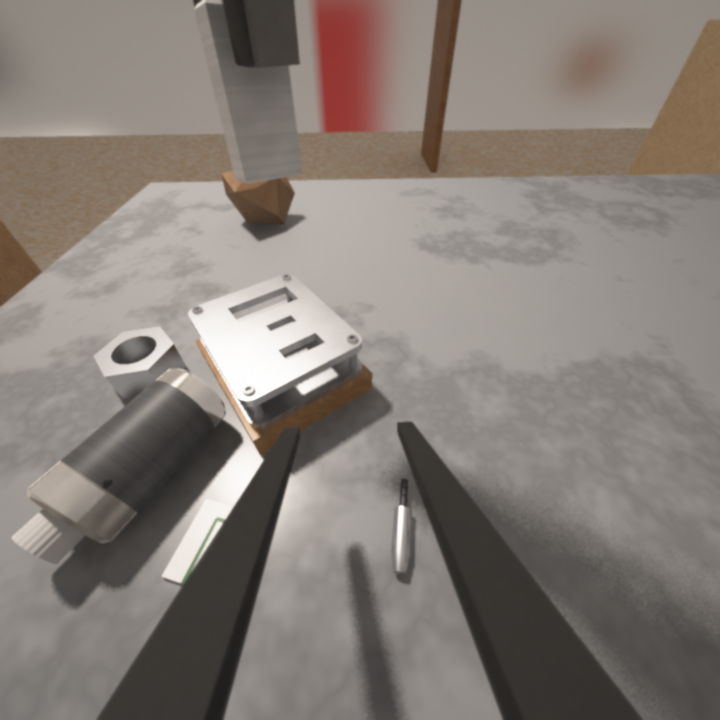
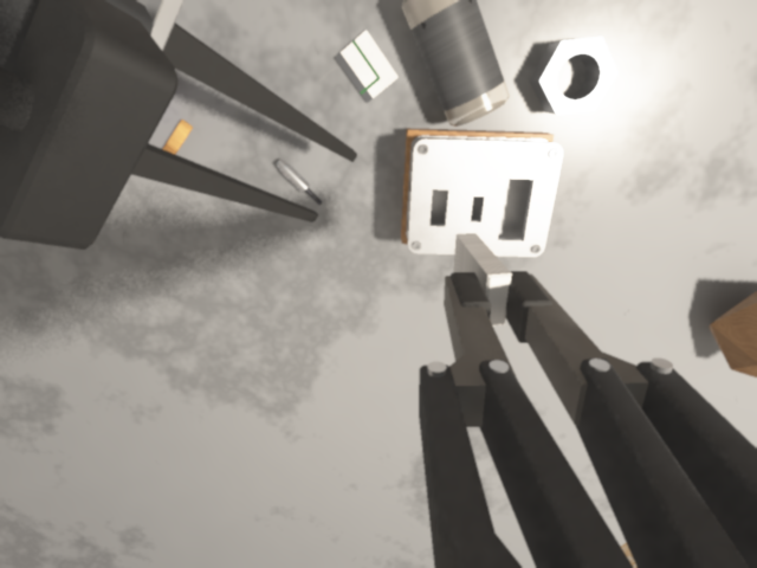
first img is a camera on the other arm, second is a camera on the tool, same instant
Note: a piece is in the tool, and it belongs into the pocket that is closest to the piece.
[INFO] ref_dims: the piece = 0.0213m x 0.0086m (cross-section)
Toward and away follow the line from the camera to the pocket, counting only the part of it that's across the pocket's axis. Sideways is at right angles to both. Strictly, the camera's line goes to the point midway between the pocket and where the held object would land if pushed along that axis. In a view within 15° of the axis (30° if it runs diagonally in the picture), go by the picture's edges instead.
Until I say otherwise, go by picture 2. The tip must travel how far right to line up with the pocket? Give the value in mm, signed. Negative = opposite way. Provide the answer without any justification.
-1
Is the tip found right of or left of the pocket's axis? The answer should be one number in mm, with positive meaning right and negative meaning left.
+1
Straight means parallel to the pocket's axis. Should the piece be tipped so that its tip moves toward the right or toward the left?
Its tip should move toward the right.
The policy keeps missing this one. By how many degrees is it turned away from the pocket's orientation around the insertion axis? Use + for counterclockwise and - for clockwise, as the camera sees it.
3°
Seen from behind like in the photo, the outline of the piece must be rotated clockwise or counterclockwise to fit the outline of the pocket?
clockwise
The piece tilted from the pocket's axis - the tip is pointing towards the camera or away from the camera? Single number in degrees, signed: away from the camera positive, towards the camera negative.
-7
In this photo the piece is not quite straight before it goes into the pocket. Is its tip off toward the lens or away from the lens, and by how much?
Toward the lens, 7°
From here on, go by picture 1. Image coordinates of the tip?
[270, 177]
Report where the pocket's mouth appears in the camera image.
[301, 346]
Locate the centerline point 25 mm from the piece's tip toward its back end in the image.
[252, 83]
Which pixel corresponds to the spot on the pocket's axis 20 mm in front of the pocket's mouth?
[296, 315]
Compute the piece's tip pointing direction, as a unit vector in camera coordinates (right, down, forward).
[0.04, 0.79, 0.62]
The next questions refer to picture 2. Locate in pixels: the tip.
[463, 255]
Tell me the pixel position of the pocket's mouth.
[439, 208]
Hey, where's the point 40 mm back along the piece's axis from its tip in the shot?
[496, 300]
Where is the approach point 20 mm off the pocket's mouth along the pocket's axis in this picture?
[443, 217]
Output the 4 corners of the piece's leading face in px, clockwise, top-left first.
[457, 235], [472, 234], [469, 274], [454, 276]
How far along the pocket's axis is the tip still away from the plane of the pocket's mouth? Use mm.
80 mm
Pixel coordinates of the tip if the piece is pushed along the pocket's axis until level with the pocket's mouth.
[440, 208]
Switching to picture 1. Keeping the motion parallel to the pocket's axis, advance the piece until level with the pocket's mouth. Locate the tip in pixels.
[301, 344]
